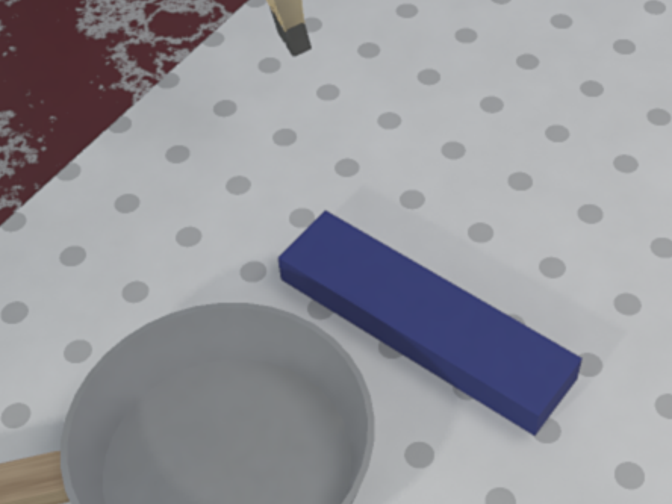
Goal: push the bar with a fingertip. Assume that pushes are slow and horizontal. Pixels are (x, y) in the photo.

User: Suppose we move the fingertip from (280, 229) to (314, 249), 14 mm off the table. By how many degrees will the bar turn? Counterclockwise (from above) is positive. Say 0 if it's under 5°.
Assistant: 0
